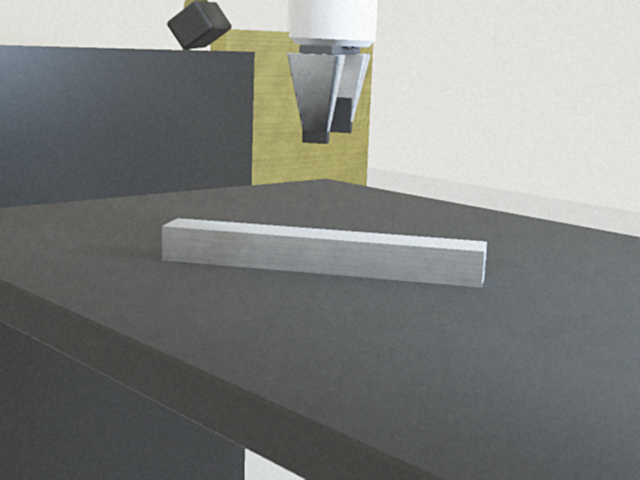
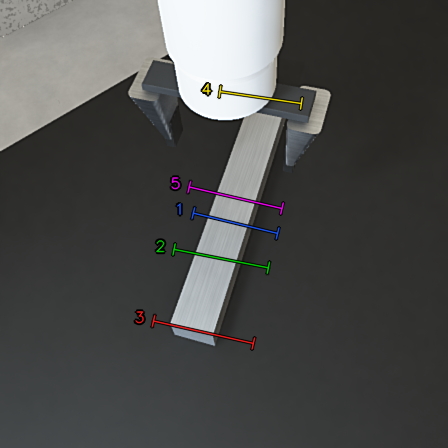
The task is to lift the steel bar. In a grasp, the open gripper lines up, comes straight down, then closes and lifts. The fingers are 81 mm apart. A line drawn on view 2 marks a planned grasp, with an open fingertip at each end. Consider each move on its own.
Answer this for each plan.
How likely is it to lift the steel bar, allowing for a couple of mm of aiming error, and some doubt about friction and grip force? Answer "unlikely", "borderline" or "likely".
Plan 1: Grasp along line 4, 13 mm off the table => unlikely
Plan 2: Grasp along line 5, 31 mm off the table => unlikely
